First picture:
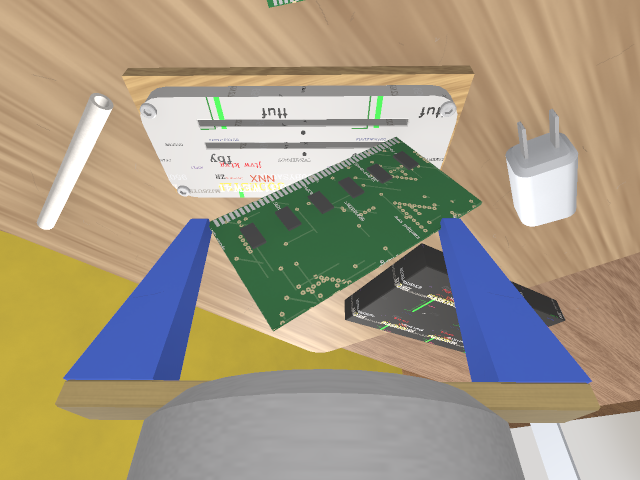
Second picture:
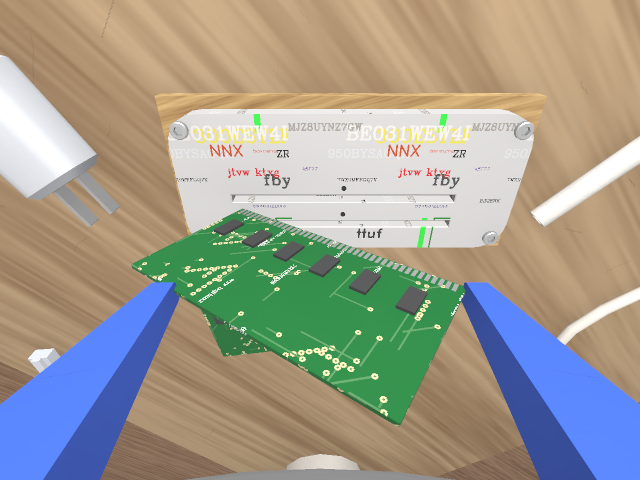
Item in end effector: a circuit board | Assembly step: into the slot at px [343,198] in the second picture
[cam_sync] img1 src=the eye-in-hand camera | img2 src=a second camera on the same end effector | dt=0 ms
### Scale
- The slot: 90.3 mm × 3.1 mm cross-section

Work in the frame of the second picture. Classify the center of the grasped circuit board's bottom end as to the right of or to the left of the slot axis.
Left
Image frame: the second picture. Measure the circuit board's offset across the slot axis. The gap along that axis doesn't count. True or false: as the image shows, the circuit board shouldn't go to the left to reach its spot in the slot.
True
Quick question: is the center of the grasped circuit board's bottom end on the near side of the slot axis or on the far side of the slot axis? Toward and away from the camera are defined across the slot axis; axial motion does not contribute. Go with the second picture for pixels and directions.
Far side
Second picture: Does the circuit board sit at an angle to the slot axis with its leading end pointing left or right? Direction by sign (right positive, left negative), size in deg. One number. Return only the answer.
34
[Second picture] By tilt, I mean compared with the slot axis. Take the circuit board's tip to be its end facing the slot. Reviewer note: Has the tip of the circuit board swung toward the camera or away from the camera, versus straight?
The tip has swung 6° away from the camera.
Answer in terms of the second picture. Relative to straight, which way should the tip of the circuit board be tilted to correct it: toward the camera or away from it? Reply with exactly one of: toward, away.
toward
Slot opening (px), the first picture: [304, 145]
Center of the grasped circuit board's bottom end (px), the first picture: [311, 176]
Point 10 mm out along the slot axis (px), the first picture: [303, 159]
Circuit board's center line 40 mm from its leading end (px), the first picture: [375, 242]
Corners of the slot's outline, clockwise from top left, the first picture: [206, 143], [401, 142], [400, 147], [208, 148]
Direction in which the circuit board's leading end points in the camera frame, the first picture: [-0.56, -0.66, 0.51]
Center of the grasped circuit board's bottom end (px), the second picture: [335, 242]
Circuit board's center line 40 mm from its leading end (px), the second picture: [254, 307]
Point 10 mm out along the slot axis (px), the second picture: [344, 210]
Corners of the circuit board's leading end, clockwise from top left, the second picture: [246, 209], [459, 284], [458, 288], [247, 213]
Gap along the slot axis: 2.59 cm
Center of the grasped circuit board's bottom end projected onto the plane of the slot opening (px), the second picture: [332, 208]
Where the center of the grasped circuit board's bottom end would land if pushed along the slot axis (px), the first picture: [312, 137]
